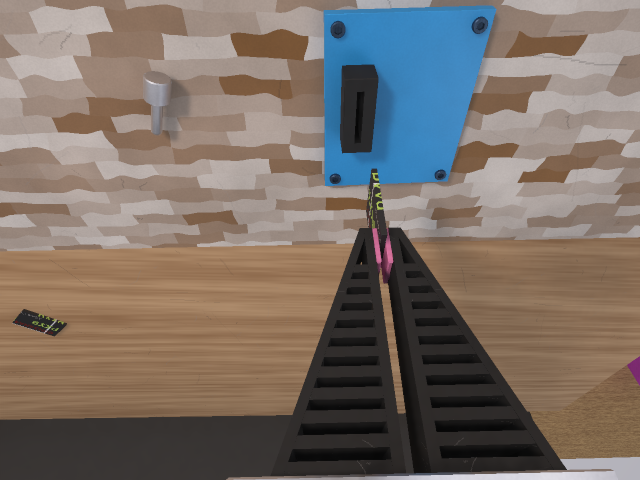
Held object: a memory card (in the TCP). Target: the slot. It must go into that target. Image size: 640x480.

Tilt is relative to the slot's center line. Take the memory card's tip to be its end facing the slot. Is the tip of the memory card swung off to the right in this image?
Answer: Yes.

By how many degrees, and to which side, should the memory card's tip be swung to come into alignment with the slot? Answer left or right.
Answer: 3 degrees, left

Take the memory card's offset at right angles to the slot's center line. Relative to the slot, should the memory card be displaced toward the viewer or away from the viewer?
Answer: Toward the viewer

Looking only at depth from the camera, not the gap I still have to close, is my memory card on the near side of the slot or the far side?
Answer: It's on the far side.

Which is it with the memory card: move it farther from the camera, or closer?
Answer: Move it closer to the camera, 11 mm.

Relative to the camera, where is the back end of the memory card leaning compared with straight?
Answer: Away from the camera

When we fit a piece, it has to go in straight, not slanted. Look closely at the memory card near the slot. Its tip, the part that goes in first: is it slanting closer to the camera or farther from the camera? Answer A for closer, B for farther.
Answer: A

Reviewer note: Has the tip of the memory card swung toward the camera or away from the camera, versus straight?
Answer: The tip has swung 5° toward the camera.
